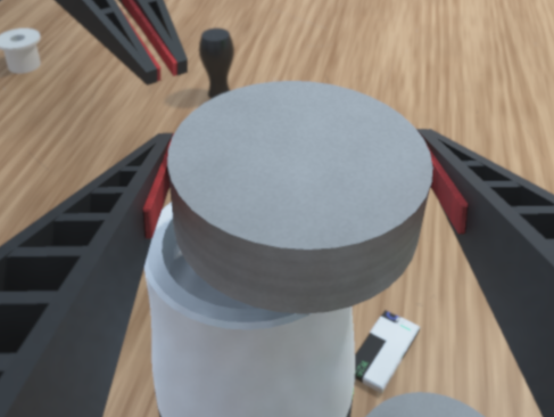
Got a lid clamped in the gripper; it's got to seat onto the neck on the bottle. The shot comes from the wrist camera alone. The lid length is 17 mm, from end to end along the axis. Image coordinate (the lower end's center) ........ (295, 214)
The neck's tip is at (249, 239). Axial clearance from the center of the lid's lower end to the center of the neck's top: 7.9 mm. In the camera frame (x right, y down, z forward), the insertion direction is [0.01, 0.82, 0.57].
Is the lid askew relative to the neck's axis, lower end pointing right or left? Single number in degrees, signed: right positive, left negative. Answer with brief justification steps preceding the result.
Lower end at (295, 214)
10 mm back along its center line: (297, 179)
If it were straight, that would be at (296, 178)
The difference has a component of 1.5 px right
At about 4.85 px/mm, that's 1.5 / 4.85 = 0.3 mm
Its upper end leans asin(0.3 / 10) = 2° that way, so its lower end points left
So: -2

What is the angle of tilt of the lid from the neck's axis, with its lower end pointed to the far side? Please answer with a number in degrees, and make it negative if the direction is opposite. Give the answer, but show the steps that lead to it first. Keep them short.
If it were straight, the lid would be seen about 48° from end-on
It's seen about 46° from end-on
Its upper end leans 48 - 46 = 2° to the near side, so its lower end points to the far side
So: 2
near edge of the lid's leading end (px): (300, 314)
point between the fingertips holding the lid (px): (294, 142)
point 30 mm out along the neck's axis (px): (245, 129)
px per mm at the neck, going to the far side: 3.2
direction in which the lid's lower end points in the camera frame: [-0.02, 0.80, 0.59]
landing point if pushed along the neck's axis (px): (295, 241)
